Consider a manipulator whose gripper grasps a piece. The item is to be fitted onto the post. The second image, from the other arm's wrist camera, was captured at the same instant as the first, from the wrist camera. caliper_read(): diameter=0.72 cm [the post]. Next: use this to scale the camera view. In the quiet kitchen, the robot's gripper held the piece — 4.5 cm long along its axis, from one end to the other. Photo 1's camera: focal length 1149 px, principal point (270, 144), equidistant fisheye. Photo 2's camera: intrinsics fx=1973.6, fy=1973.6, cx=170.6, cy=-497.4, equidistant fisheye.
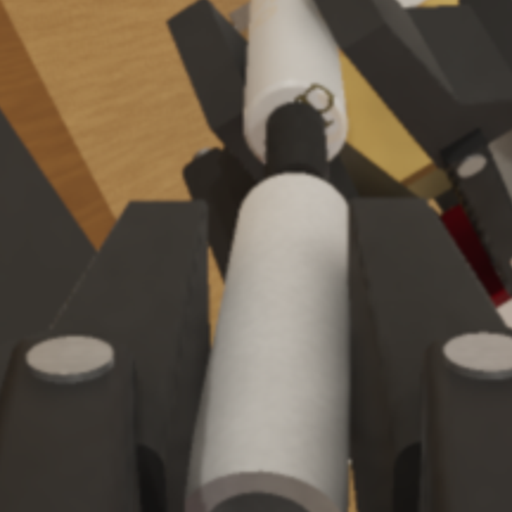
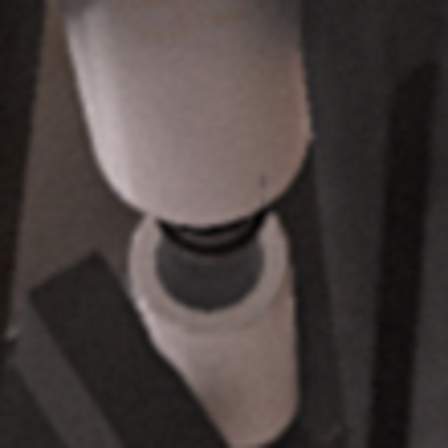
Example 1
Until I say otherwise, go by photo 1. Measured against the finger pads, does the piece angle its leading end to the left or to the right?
Right
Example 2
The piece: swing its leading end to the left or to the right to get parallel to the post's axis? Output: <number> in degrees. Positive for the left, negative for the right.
+3
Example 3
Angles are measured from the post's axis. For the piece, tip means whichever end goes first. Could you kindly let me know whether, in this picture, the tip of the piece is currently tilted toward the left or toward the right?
The tip is tilted toward the right.
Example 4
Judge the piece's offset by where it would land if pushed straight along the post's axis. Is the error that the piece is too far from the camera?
No
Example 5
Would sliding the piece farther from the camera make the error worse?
No
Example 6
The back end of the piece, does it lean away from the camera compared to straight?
No
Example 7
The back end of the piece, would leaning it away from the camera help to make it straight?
Yes
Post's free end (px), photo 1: (297, 185)
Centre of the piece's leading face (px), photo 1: (295, 224)
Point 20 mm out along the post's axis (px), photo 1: (301, 293)
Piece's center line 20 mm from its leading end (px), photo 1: (283, 333)
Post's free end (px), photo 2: (214, 223)
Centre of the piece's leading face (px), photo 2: (209, 260)
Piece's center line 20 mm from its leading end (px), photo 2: (223, 327)
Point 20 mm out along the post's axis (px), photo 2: (228, 330)
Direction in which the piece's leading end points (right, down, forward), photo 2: [-0.07, -0.61, -0.79]
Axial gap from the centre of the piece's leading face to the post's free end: 11.6 mm
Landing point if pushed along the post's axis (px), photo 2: (199, 192)
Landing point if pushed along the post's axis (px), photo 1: (293, 166)
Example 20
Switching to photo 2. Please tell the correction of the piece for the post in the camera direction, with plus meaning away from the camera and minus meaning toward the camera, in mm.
-2.3 mm
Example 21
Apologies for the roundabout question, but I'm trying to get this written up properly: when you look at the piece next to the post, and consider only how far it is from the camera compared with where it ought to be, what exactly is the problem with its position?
It's too far from the camera
